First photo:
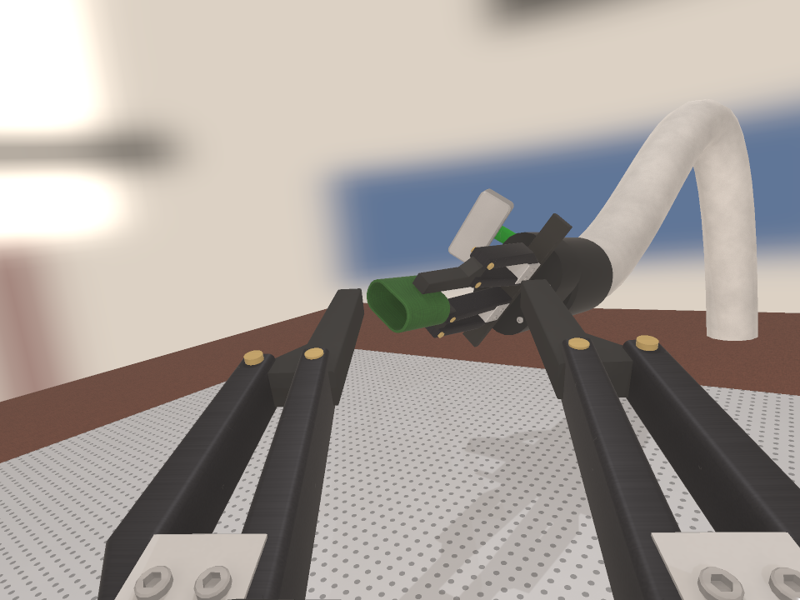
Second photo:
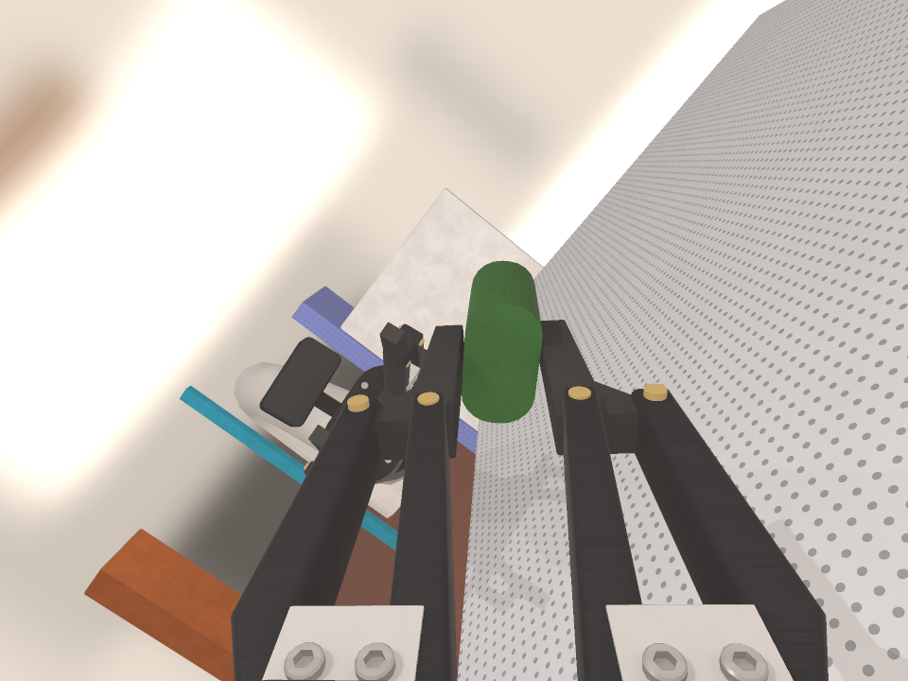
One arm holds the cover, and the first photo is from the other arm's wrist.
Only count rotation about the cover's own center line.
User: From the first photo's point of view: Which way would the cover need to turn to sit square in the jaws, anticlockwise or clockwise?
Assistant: Clockwise
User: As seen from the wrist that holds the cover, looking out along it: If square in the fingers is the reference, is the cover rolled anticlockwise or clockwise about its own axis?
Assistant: Clockwise
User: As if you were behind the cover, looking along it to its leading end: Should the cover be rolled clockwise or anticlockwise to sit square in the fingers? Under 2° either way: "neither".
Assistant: Anticlockwise
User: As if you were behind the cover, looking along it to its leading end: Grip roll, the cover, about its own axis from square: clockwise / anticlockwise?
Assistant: Clockwise
